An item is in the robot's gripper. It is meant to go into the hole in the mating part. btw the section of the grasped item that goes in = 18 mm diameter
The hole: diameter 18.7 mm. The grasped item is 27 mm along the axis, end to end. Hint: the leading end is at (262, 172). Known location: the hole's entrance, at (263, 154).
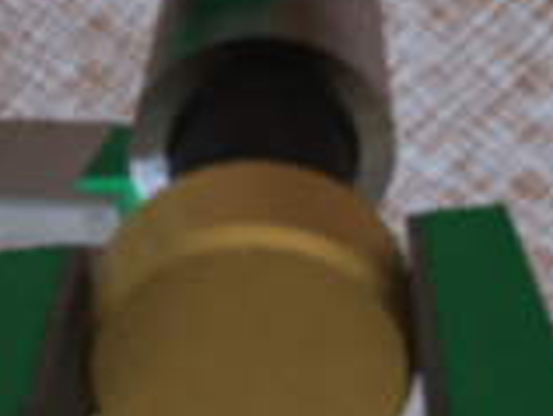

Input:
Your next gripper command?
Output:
It's lined up and straight, so guide it straight in.
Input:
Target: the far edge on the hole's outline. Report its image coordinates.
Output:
(258, 236)
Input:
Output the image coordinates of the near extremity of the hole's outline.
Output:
(268, 68)
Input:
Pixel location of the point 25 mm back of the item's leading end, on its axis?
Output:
(251, 354)
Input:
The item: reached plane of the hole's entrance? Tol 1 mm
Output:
No
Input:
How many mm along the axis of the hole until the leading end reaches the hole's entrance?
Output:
3 mm
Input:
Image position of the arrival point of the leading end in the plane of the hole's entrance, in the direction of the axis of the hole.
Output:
(263, 154)
